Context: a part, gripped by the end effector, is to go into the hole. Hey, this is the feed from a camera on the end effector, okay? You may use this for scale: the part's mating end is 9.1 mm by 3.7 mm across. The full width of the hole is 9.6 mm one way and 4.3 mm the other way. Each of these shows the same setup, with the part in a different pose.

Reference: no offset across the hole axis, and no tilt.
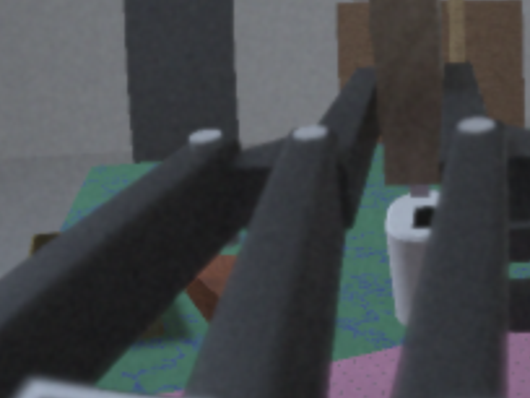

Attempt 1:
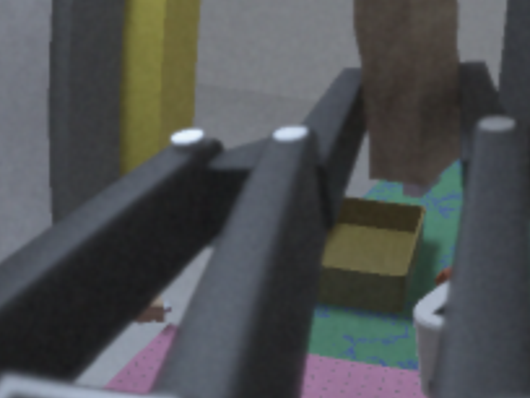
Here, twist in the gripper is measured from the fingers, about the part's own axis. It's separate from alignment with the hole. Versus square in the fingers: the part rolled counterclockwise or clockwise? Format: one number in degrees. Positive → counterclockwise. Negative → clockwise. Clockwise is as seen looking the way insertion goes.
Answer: -24
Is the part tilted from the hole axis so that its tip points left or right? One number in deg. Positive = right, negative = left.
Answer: 2
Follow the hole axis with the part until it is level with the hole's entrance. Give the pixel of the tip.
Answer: (430, 308)
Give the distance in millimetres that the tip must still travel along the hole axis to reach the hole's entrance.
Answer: 29 mm

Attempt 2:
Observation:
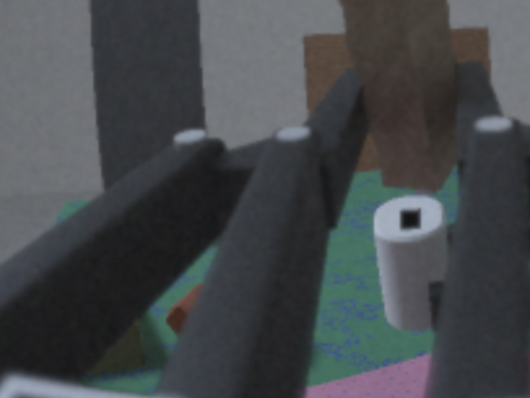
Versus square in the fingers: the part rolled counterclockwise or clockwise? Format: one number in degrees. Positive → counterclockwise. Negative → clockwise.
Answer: -20
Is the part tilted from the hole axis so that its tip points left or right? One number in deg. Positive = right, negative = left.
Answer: 6
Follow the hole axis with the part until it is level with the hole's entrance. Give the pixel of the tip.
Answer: (436, 217)
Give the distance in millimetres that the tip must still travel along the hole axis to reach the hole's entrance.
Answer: 8 mm

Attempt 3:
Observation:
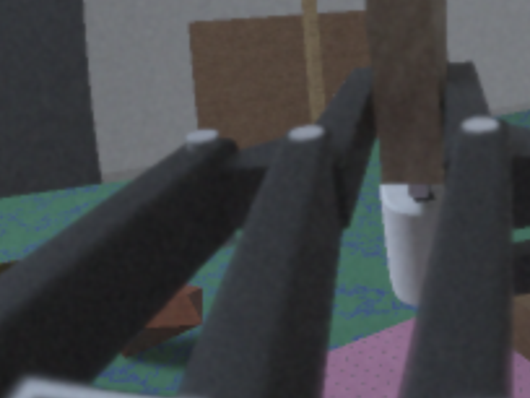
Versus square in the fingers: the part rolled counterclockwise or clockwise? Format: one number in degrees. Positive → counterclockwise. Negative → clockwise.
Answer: -6
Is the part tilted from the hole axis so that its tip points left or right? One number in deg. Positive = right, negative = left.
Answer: 0
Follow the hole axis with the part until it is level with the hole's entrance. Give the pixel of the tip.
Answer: (422, 195)
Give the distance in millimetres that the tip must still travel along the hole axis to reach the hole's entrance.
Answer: 2 mm

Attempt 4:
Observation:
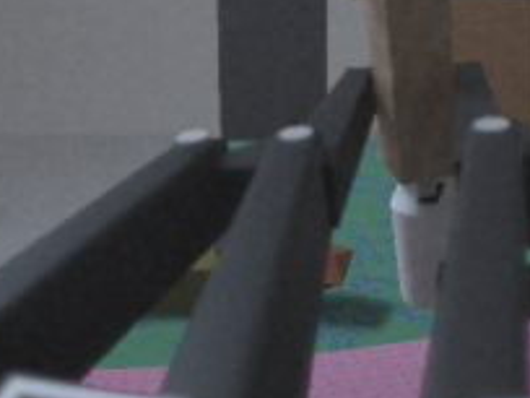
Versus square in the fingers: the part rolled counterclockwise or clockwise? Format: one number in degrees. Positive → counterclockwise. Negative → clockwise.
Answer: 19
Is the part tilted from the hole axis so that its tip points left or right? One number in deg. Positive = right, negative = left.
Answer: 0
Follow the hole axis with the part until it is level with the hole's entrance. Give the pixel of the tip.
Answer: (421, 195)
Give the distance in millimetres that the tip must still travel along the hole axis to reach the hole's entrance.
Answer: 1 mm

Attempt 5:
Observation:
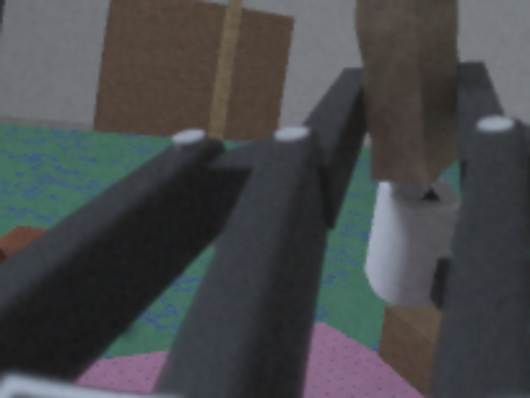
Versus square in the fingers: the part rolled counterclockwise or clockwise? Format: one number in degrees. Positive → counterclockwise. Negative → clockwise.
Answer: -23
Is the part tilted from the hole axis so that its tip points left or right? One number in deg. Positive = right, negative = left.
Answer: 14
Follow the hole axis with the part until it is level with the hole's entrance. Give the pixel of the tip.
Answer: (421, 193)
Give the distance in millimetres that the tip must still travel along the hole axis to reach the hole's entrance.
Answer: 1 mm

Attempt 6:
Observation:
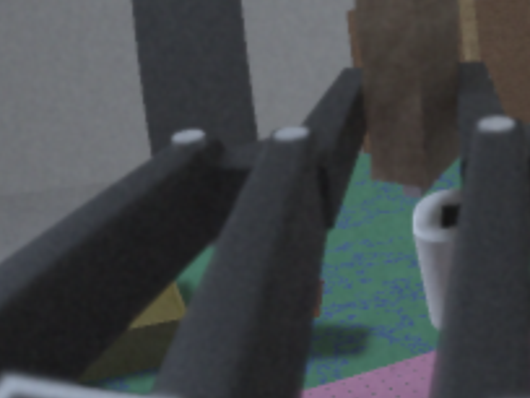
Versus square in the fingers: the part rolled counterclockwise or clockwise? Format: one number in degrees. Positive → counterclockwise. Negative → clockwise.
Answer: -23
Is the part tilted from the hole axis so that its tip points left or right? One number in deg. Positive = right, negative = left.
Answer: -5
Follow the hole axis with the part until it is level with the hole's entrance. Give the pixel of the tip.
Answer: (425, 204)
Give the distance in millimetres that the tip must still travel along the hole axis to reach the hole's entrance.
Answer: 4 mm

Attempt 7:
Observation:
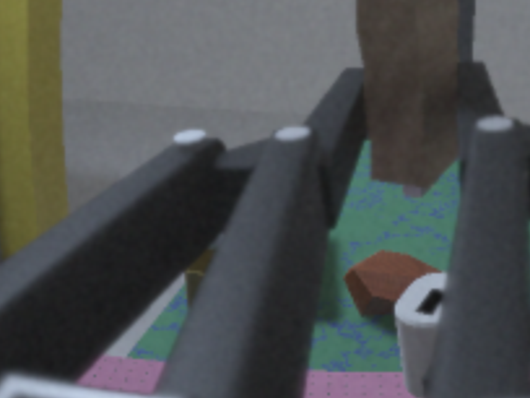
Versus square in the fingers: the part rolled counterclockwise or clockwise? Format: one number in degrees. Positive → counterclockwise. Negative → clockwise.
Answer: -22
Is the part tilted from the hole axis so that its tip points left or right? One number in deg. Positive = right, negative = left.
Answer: 0
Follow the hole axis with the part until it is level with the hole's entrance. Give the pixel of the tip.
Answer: (432, 301)
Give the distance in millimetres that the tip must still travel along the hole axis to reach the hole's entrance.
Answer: 28 mm
